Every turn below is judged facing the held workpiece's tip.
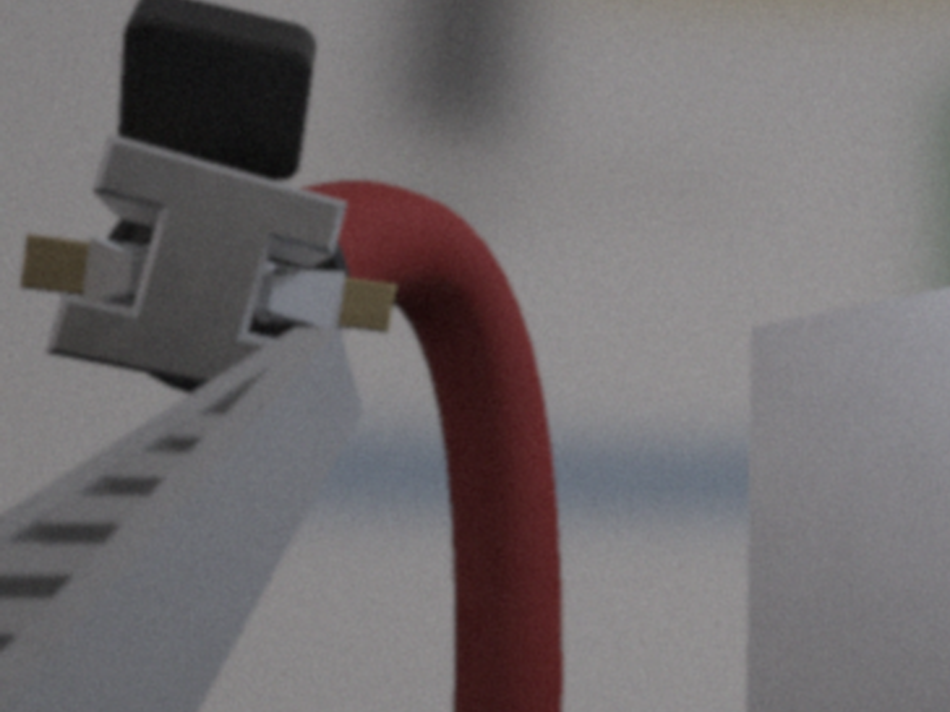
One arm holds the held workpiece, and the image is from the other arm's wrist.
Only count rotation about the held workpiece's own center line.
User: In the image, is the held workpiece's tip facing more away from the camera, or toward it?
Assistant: Toward
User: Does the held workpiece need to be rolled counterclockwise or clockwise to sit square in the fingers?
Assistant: Counterclockwise
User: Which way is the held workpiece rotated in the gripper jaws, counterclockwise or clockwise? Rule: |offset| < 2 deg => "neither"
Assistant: Clockwise
